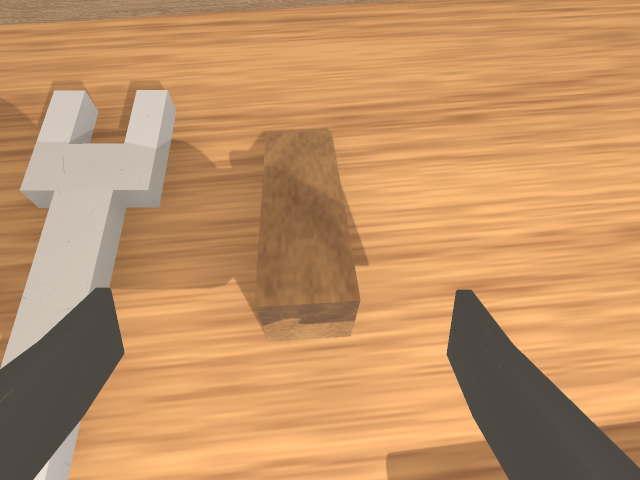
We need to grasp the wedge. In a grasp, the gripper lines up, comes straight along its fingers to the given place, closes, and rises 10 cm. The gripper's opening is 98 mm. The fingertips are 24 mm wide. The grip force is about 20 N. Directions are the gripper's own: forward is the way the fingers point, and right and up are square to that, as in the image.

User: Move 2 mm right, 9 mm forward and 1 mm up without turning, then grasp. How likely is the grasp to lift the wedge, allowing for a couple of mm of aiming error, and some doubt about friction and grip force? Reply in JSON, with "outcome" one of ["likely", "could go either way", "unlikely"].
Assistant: {"outcome": "could go either way"}

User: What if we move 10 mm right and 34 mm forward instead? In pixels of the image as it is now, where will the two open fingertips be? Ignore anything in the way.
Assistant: (186, 268) and (453, 270)

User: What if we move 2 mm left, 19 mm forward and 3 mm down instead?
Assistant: (138, 297) and (429, 299)
